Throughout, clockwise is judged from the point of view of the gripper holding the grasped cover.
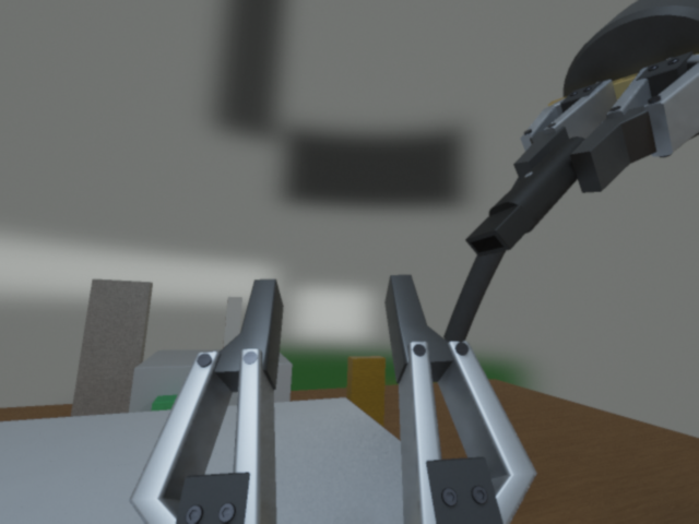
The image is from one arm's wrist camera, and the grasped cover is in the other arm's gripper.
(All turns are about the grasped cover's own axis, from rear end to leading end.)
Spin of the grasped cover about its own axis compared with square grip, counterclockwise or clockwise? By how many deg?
Clockwise, 19°

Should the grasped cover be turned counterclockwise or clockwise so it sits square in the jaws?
Counterclockwise
